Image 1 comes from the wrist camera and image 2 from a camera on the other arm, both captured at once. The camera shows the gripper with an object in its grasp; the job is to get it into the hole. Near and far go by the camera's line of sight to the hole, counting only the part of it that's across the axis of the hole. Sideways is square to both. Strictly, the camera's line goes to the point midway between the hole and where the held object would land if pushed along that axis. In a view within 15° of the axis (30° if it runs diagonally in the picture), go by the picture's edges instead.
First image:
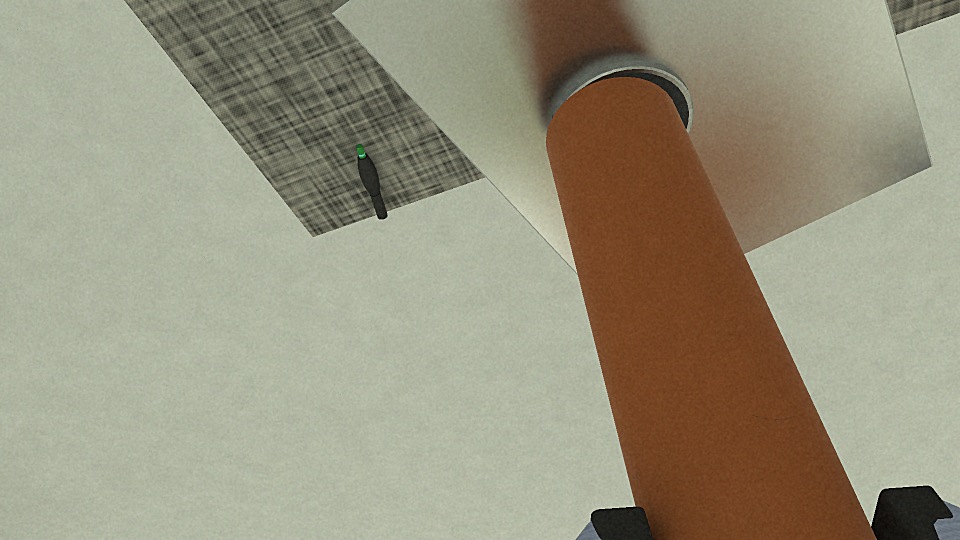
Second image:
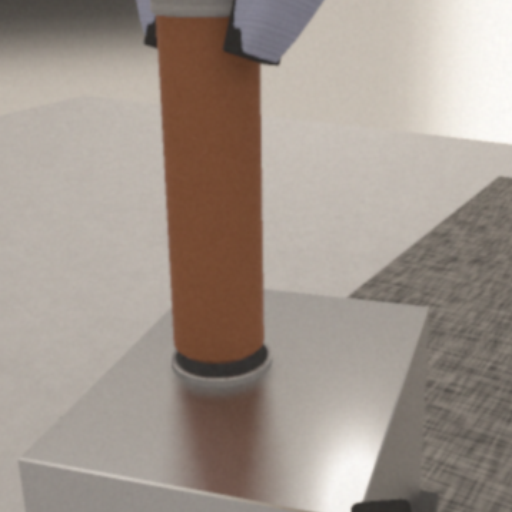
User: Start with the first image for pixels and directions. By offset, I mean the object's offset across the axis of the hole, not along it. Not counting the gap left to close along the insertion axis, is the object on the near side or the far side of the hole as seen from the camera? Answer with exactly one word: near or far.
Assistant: near
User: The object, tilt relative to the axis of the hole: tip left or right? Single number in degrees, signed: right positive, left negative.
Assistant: -0.3
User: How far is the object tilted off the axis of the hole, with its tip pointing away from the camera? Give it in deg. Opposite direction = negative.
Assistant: 0.8
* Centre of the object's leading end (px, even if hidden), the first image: [609, 129]
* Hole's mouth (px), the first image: [622, 129]
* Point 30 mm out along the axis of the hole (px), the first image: [655, 220]
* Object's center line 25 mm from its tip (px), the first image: [635, 203]
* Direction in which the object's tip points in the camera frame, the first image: [-0.10, -0.73, 0.68]
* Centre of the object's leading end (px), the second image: [219, 345]
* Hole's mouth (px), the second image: [222, 354]
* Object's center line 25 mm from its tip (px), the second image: [216, 275]
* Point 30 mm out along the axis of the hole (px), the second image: [218, 269]
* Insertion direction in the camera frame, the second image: [0.02, 0.94, 0.34]
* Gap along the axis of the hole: 1.4 mm
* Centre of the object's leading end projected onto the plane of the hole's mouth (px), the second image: [219, 348]
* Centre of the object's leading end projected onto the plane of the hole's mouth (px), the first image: [608, 125]
